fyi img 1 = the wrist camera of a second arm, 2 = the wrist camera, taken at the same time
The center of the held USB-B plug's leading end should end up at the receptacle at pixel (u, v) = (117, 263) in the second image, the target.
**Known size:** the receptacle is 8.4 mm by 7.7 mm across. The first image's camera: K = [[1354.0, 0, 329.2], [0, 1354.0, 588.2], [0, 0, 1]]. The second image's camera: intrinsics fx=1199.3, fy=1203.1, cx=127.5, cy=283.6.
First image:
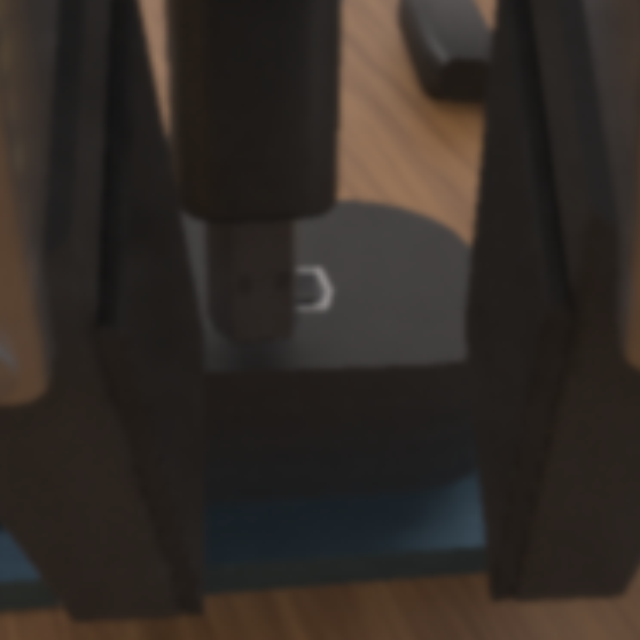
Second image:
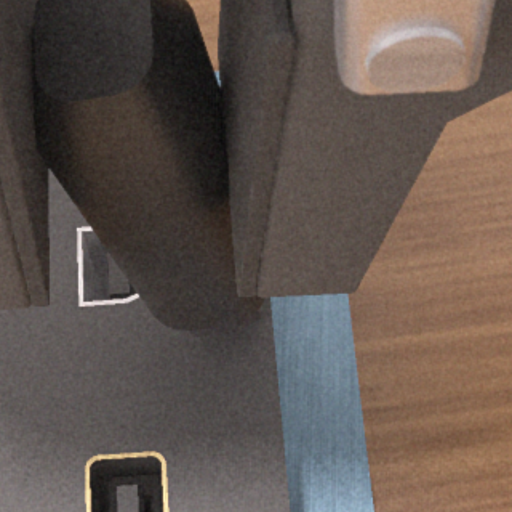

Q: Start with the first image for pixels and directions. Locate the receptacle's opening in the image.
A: (286, 288)
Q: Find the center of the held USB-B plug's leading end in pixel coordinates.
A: (254, 327)
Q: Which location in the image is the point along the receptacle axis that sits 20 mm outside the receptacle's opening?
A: (303, 96)
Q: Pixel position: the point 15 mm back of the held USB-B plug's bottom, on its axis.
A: (253, 169)
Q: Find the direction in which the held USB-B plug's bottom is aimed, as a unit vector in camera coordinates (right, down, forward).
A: [-0.02, 0.84, 0.54]
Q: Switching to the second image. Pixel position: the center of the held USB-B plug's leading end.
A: (225, 297)
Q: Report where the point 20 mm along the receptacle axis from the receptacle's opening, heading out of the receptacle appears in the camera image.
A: (91, 177)
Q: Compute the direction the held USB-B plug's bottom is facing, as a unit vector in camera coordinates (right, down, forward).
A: [0.23, 0.33, 0.91]
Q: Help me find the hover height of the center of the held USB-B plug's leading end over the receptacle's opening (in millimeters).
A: 1.9
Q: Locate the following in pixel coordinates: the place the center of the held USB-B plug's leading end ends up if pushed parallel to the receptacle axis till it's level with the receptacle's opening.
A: (225, 304)
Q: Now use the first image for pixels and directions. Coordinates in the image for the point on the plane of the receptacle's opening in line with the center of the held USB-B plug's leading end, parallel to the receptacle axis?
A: (253, 345)
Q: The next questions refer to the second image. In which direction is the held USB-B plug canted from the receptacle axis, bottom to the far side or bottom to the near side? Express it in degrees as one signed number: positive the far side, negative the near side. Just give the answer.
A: 2
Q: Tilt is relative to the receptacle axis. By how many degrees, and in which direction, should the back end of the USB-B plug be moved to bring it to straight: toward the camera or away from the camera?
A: 2°, away from the camera
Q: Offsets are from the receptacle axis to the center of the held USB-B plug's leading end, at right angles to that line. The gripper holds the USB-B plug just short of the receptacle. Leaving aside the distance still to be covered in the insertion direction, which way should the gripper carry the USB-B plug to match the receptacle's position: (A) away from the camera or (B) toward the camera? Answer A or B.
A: A
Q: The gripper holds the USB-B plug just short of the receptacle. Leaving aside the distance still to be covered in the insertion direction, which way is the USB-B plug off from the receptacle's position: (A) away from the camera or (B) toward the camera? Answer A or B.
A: B
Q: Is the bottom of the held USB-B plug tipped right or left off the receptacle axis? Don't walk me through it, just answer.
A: right
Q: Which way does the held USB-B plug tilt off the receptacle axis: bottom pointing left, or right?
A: right
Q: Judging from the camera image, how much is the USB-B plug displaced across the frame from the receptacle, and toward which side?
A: 10.5 mm toward the right
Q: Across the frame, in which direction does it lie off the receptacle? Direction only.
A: right
